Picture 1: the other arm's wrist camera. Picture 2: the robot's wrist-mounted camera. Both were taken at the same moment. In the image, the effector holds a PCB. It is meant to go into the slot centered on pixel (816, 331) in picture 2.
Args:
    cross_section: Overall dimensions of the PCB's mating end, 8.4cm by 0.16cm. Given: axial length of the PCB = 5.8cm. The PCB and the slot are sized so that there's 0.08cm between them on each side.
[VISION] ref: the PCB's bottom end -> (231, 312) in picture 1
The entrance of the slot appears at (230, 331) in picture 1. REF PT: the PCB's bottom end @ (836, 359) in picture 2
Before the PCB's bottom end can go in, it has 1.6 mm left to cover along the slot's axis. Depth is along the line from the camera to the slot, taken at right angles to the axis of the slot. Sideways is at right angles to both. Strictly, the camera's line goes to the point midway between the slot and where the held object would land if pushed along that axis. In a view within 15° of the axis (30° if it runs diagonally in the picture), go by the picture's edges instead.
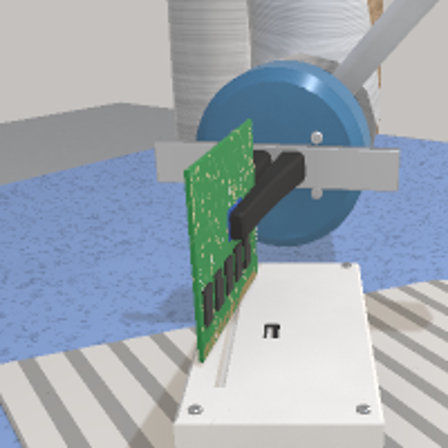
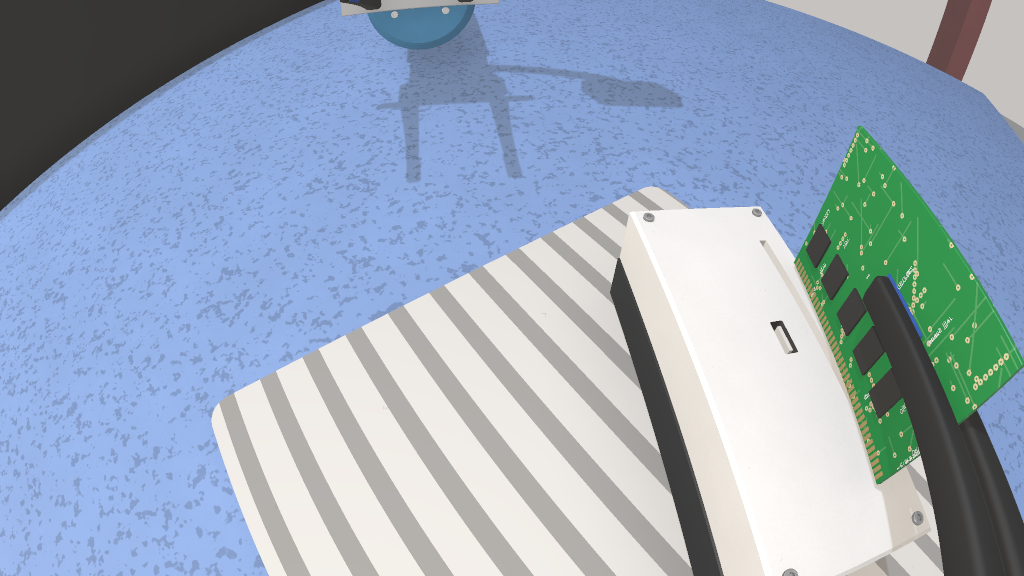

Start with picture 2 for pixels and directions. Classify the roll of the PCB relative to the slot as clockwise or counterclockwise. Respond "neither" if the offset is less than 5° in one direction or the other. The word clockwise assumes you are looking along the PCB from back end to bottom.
Clockwise

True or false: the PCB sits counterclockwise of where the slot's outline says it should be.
False.
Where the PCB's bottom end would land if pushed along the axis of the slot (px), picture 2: (834, 362)
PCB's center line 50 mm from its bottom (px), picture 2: (922, 242)
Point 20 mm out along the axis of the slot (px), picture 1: (227, 274)
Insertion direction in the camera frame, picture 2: [-0.01, 0.67, 0.75]
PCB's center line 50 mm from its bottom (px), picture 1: (223, 166)
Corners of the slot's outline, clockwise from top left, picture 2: (759, 241), (766, 241), (876, 444), (869, 446)

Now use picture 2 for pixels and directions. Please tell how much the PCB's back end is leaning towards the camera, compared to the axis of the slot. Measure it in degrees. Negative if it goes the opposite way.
0

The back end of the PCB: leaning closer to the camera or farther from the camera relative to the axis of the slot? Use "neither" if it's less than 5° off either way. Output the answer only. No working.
neither
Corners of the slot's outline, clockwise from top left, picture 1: (235, 288), (243, 288), (225, 386), (214, 386)
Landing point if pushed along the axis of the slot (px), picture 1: (232, 317)

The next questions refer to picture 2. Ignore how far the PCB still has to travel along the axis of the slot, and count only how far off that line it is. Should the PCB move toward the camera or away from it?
away

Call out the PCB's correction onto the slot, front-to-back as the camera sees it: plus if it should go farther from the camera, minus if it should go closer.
+5.8 mm

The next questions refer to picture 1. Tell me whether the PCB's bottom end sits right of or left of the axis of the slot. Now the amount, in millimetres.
Right, 0.7 mm
